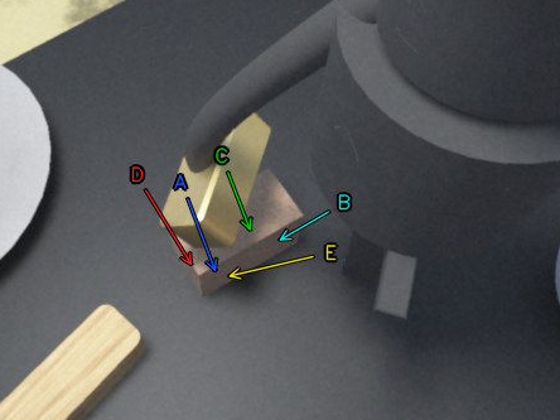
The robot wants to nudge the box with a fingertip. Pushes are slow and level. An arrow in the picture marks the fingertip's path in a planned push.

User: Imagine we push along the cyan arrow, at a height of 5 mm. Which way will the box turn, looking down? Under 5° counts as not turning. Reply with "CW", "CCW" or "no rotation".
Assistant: CW
